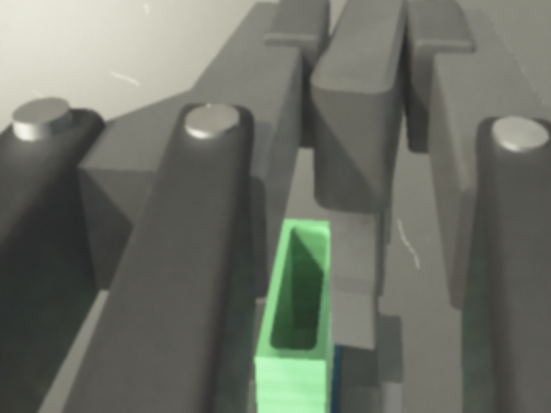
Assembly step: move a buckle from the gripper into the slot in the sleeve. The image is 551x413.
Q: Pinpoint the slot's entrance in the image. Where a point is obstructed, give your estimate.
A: (302, 280)
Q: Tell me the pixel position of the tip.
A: (364, 282)
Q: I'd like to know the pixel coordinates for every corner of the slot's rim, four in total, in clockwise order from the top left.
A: (291, 225), (329, 227), (316, 351), (267, 348)
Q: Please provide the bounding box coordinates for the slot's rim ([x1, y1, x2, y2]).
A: [267, 225, 329, 351]
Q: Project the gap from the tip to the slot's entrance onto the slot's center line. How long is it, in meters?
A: 0.0029 m
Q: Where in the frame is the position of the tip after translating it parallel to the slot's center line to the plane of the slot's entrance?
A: (363, 296)
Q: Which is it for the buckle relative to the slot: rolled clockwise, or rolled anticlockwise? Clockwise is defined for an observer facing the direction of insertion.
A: Clockwise
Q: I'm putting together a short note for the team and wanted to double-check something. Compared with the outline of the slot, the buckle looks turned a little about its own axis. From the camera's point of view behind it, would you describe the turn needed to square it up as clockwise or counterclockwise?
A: Counterclockwise
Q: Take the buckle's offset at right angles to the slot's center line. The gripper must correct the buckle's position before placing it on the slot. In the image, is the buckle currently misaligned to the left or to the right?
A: To the right
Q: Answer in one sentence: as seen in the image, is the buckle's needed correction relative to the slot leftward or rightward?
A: Its needed correction is leftward.
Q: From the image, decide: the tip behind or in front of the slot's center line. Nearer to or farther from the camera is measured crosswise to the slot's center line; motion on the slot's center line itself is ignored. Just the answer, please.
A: In front
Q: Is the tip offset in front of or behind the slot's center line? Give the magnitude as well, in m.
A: 0.0031 m in front
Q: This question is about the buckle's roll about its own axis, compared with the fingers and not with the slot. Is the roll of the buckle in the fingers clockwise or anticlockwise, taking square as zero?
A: Clockwise
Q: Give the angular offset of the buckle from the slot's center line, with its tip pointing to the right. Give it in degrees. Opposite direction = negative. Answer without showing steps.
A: 1
